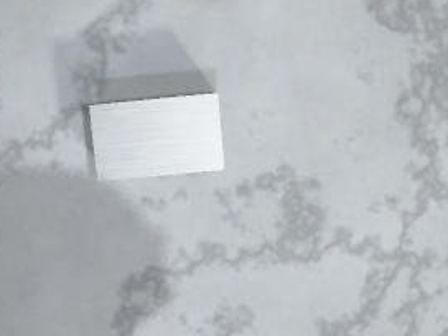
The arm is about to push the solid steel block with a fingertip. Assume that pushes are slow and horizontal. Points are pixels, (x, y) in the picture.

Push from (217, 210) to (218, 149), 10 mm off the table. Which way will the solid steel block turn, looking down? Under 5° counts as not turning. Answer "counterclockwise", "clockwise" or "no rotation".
counterclockwise
